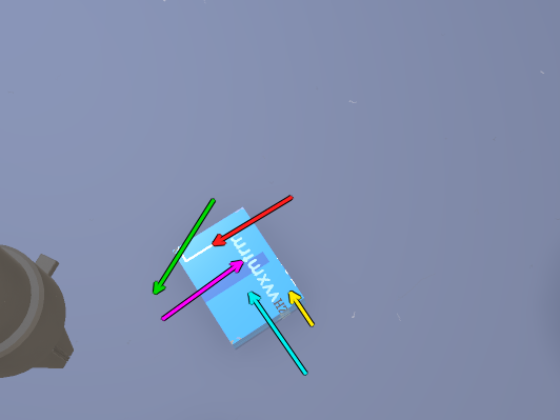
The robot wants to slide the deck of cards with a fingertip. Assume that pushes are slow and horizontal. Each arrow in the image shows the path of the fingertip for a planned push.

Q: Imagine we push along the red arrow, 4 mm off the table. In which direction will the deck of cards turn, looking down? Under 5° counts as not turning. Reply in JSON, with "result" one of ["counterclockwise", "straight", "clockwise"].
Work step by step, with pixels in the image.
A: The push goes from (290, 197) to (214, 243).
In the image, it goes mostly left.
The center of mass is at (239, 277).
The push's line passes above the center of mass.
Pushing left, above the center of mass, turns it counterclockwise.
Answer: {"result": "counterclockwise"}
